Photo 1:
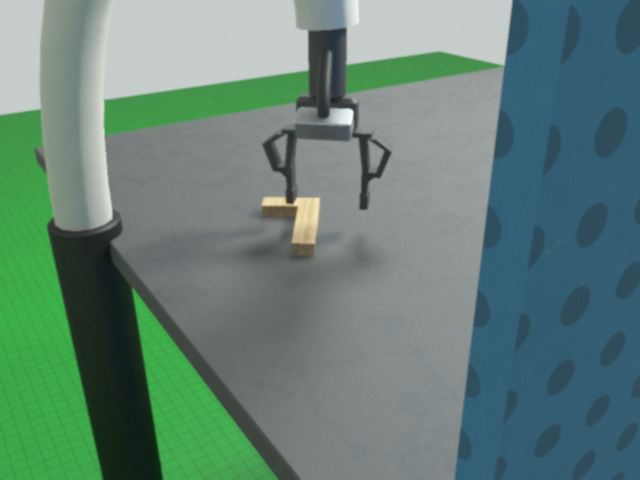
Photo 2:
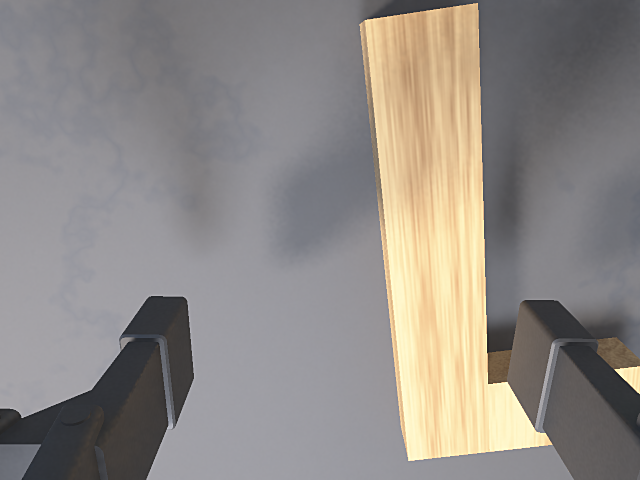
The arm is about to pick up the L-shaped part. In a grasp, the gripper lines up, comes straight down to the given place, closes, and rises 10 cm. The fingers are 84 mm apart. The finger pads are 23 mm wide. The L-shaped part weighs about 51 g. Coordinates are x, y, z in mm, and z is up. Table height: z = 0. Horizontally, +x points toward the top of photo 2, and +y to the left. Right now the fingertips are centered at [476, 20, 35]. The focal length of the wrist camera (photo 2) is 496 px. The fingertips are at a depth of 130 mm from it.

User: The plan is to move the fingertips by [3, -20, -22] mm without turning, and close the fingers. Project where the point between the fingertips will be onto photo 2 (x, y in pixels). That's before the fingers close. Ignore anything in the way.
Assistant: [413, 292]

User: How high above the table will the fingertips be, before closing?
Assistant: 13 mm

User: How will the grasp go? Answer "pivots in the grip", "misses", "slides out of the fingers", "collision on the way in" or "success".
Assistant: success
